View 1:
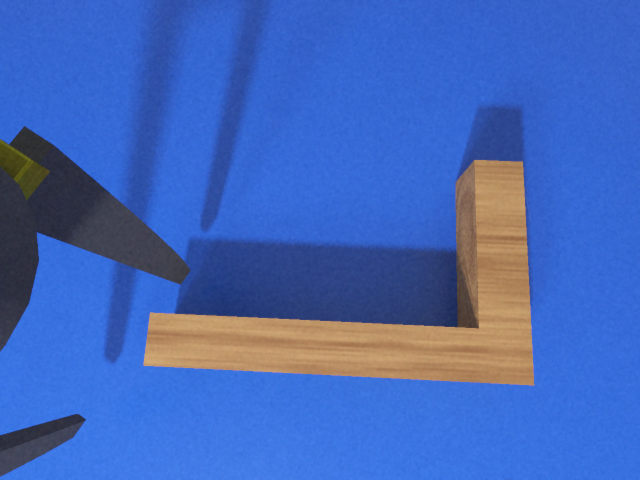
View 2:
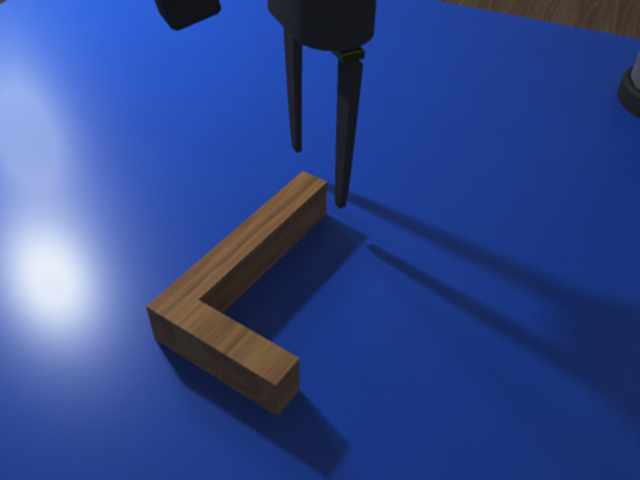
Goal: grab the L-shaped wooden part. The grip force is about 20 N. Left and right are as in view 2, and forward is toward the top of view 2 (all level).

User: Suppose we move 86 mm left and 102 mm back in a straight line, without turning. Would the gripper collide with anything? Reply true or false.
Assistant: true
